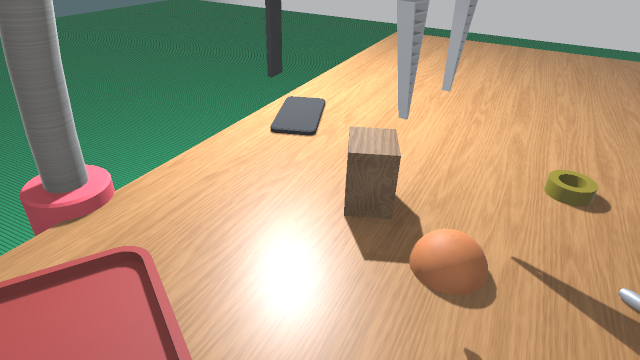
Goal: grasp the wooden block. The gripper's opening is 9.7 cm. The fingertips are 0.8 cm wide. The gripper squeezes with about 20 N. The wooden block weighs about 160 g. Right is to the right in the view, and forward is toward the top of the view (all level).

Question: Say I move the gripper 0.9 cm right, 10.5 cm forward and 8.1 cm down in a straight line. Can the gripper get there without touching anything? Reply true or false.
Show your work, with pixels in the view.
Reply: Path of the gripper's tip: (426, 103) to (405, 134)
Height above the table: 12.9 cm to 4.8 cm
After 8.4 cm, a finger hits the wooden block at (387, 137).
Answer: false
